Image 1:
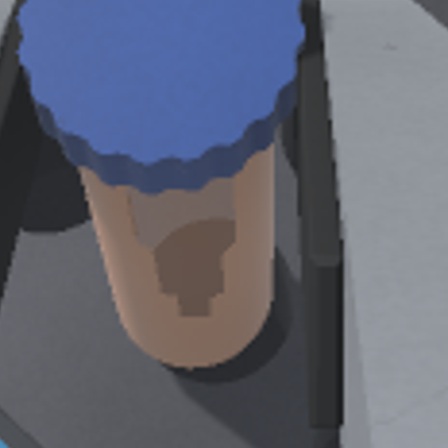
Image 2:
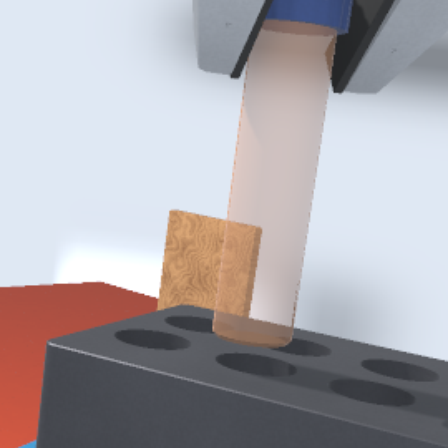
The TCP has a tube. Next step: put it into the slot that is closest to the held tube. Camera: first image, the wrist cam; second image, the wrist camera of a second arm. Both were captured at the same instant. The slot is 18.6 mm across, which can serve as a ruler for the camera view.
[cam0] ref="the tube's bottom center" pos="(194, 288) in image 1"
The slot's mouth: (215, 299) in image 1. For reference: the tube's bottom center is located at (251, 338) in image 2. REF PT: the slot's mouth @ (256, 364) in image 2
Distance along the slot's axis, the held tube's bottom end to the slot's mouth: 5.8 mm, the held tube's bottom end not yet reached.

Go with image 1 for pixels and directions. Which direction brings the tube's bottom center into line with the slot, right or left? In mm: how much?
2 mm right

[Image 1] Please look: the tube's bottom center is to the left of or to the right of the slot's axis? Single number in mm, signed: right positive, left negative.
-2

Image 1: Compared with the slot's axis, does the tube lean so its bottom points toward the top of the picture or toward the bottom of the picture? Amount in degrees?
1 deg down

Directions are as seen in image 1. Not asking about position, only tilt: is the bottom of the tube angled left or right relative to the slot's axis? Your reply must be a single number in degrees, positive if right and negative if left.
0
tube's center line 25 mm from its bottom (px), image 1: (185, 219)
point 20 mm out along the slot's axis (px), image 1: (211, 251)
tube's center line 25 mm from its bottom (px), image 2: (266, 226)
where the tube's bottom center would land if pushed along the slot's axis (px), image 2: (247, 363)
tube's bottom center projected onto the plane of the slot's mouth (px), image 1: (195, 301)

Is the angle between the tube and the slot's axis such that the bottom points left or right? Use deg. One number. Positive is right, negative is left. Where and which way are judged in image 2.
1

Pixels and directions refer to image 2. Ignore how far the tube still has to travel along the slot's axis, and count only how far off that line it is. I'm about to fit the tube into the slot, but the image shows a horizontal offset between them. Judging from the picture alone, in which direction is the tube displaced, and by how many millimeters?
Left, 2 mm.

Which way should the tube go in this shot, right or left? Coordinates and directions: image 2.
It should go right.
